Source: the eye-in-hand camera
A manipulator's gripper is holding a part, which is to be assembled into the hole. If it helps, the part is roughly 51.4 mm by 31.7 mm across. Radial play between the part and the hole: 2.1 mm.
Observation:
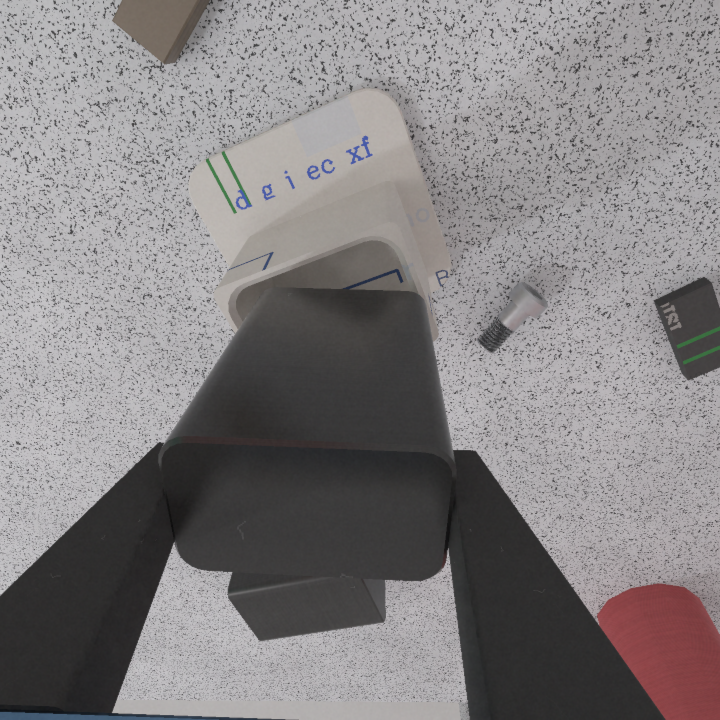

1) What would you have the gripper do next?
Swing the part's rear end 5 deg away from the camera, pivoting on its tip. Roll it 23 deg counterclockwise, as seen from its rear end. Move the part 5 mm left and 2 mm toward the camera. Then guide it straight in.
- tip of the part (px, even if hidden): (342, 336)
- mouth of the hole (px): (327, 315)
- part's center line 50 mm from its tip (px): (324, 426)
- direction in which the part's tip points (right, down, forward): [0.05, -0.44, 0.90]
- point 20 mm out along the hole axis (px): (321, 347)
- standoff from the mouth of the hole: 8 mm
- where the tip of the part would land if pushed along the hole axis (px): (343, 324)
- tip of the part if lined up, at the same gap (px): (325, 327)
